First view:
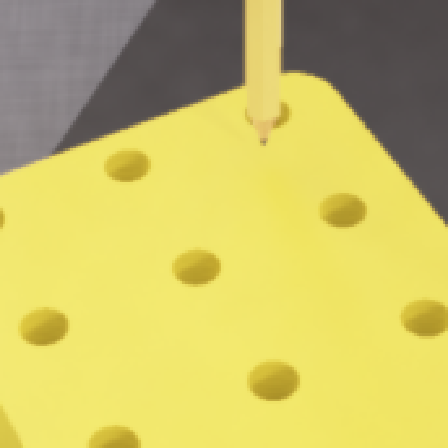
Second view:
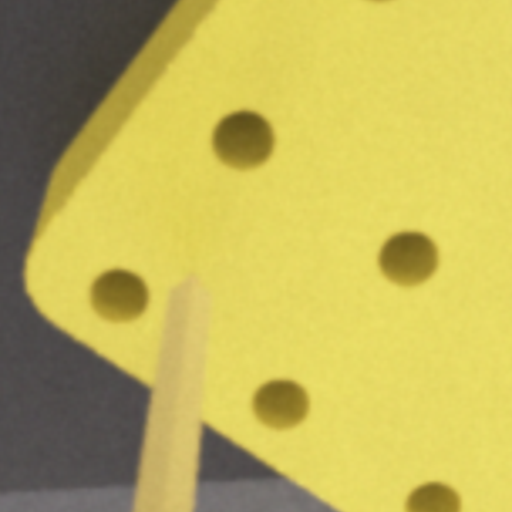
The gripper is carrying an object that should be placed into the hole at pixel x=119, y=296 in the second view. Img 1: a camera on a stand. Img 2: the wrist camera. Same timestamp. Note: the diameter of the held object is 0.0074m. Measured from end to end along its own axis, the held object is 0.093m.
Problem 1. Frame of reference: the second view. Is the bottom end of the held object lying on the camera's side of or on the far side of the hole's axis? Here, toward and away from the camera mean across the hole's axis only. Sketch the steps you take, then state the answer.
The second view: leading end at (192, 276), hole at (119, 296)
The first view: leading end at (263, 144), hole at (267, 113)
Let g be the gap along the axis, d the offset away from the second view's camera, and s the offset to the right in the second view
s ≈ 11.0 mm
In the second view it looks -4.6 mm out along the axis: 0.43 g + 0.9 d - 0.05 s = -4.6
In the first view it looks -6.2 mm out along the axis: 0.74 g + 0.36 d - 0.57 s = -6.2
Solving: g = 3.0 mm, d = -5.9 mm
Answer: camera's side
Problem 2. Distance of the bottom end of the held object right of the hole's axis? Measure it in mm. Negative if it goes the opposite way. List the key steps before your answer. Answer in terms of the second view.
Leading end at (192, 276), hole at (119, 296)
Gap along the axis ≈ 3.0 mm
Pushed straight in, it lands at (193, 268)
Its miss has a component of 71.0 px right
Scale that way ≈ 6.44 px/mm
Offset = 71.0 / 6.44 = 11.0 mm
Answer: 11.0
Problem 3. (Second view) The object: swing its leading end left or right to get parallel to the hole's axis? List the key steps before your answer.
Leading end at (192, 276)
50 mm back along its center line: (171, 446)
If it were straight, that would be at (186, 446)
The difference has a component of 14.5 px left
At about 8.27 px/mm, that's 14.5 / 8.27 = 1.8 mm
Its rear end leans asin(1.8 / 50) = 2° that way, so its leading end points right
Answer: left
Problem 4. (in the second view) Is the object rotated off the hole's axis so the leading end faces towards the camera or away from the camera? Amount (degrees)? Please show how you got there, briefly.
Leading end at (192, 276)
50 mm back along its center line: (171, 446)
If it were straight, that would be at (186, 446)
The difference has a component of 1.4 px away from the camera
At about 7.16 px/mm, that's 1.4 / 7.16 = 0.2 mm
Its rear end leans asin(0.2 / 50) = 0° that way
Answer: 0°
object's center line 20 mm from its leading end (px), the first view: (263, 66)
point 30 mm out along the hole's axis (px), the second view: (105, 388)
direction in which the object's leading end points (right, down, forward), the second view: [0.06, -0.40, 0.92]
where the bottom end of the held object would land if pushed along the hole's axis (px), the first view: (264, 155)
